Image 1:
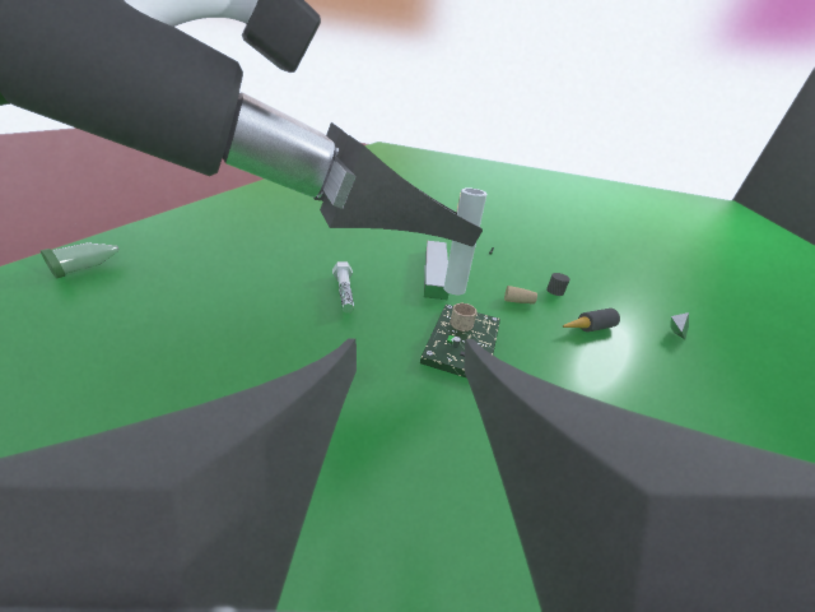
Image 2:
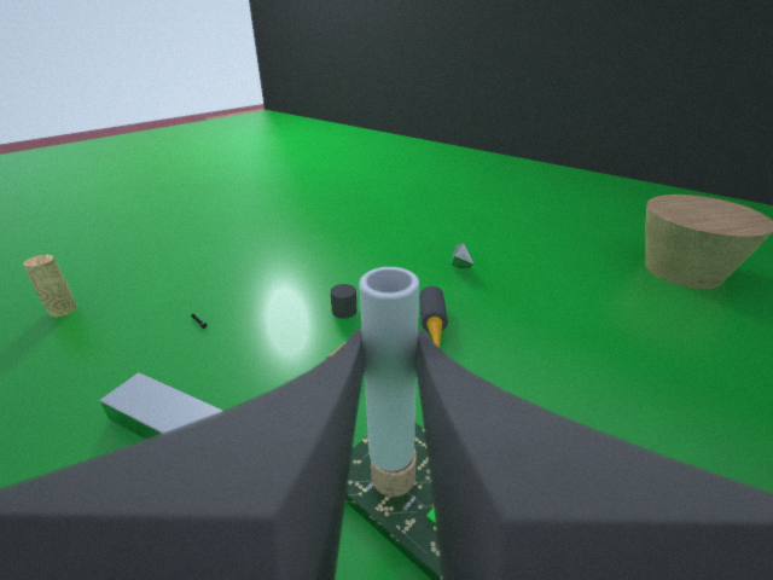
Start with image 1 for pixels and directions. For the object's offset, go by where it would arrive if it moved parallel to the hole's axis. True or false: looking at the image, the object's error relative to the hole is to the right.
False
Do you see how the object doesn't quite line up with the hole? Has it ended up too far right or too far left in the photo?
It's ended up too far left.
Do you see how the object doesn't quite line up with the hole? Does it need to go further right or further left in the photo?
It needs to go further right.
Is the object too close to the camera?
Yes.
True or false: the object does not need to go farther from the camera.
False
